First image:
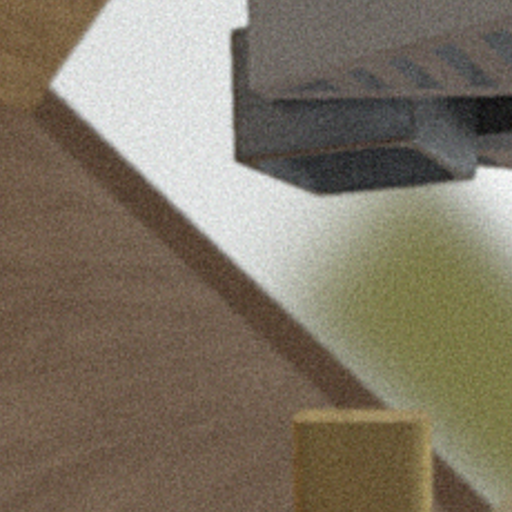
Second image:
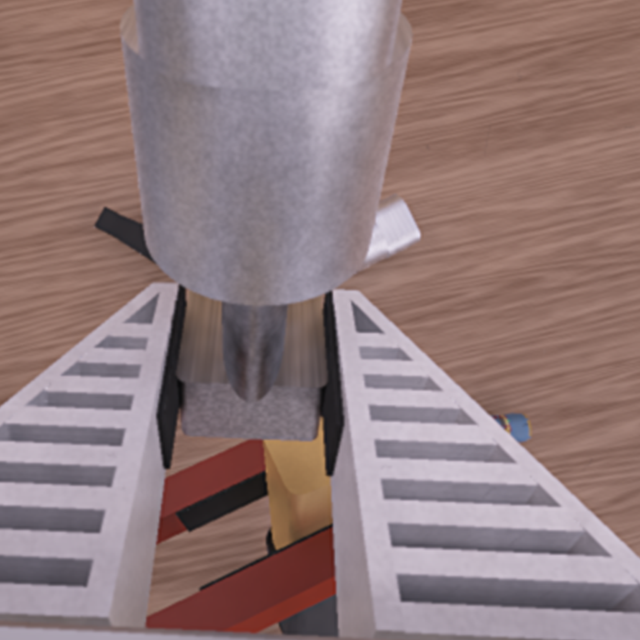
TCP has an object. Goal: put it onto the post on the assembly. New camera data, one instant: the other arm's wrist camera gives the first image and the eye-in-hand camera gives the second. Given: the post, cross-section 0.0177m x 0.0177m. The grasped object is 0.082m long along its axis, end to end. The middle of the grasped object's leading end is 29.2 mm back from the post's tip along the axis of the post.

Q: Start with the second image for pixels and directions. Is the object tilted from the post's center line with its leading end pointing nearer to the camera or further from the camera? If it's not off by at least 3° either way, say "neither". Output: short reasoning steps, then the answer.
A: If it were straight, the object would be seen about 36° from end-on
It's seen about 38° from end-on
Its tail end leans 38 - 36 = 2° further from the camera, so its leading end points nearer to the camera
So: neither
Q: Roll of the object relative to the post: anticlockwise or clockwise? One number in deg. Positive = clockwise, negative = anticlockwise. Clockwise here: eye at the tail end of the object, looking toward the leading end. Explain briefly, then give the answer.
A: Across its leading end, its midline runs from (187, 382) to (315, 387)
Matched to the post, that would run from (190, 403) to (309, 368)
So it's rolled about 23° clockwise
So: 23
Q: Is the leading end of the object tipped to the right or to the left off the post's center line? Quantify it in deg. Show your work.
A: Leading end at (251, 385)
50 mm back along its center line: (262, 114)
If it were straight, that would be at (223, 126)
The difference has a component of 38.6 px to the right
At about 8.72 px/mm, that's 38.6 / 8.72 = 4.4 mm
Its tail end leans asin(4.4 / 50) = 5° that way, so its leading end points to the left
So: 5° left
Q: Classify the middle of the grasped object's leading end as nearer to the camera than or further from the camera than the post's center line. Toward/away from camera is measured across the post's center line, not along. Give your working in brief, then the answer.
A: The second image: leading end at (251, 385), post at (312, 446)
The first image: leading end at (359, 171), post at (363, 415)
Let g be the gap along the axis, d the offset away from the second image's camera, and s the offset to the right in the second image
s ≈ -11.1 mm
In the second image it looks 9.9 mm out along the axis: 0.5 g + 0.86 d + 0.07 s = 9.9
In the first image it looks 27.9 mm out along the axis: 1.0 g + 0.04 d + 0.09 s = 27.9
Solving: g = 29.1 mm, d = -4.5 mm
So: nearer
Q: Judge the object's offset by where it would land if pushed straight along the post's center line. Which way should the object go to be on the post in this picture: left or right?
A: right
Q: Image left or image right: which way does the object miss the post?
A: Image left
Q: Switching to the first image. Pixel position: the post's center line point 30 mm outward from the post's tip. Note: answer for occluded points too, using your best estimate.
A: (361, 176)
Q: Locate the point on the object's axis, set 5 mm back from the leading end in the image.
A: (359, 127)
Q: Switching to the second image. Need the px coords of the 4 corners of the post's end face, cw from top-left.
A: (258, 427), (331, 400), (371, 467), (291, 499)
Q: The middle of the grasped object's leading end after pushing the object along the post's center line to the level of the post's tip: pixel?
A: (260, 467)
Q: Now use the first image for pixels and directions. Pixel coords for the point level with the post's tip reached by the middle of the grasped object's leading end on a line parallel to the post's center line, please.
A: (361, 424)
